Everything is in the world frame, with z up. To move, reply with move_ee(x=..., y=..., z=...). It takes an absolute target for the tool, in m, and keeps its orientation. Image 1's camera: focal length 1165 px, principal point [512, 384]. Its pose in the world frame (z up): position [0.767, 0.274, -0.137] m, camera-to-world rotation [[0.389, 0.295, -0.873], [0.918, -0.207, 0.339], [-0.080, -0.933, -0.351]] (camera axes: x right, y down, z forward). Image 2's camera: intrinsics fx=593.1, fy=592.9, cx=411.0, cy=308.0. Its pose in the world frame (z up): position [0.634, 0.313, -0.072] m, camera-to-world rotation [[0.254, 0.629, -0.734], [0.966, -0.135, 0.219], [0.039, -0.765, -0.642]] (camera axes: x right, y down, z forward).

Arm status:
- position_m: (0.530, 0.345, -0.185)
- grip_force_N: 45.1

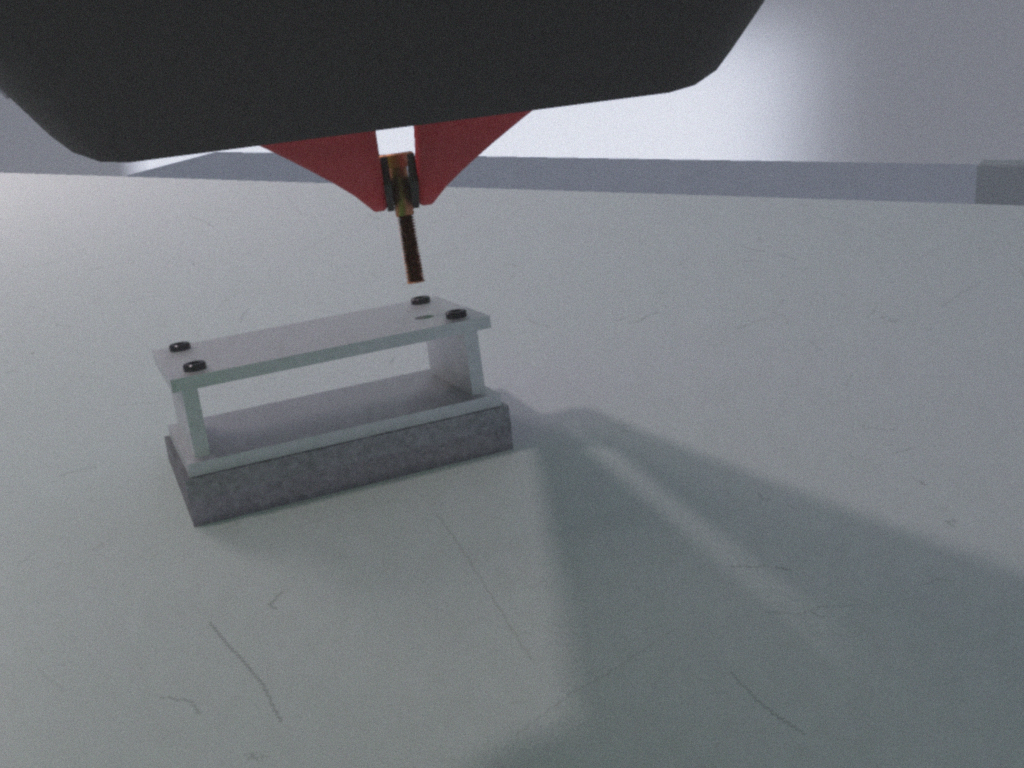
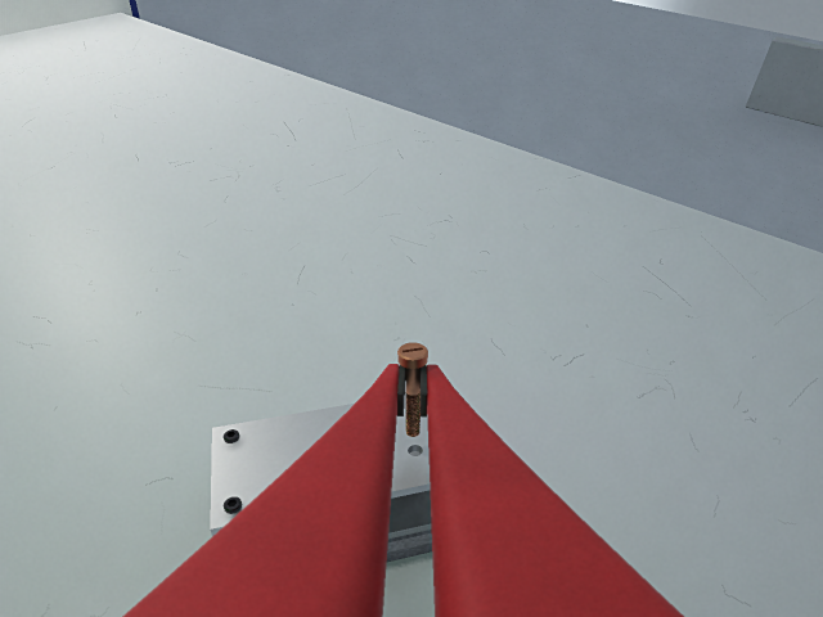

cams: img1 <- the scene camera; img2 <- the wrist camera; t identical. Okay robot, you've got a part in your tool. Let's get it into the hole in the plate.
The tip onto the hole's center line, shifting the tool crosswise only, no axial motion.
move_ee(x=0.529, y=0.346, z=-0.185)
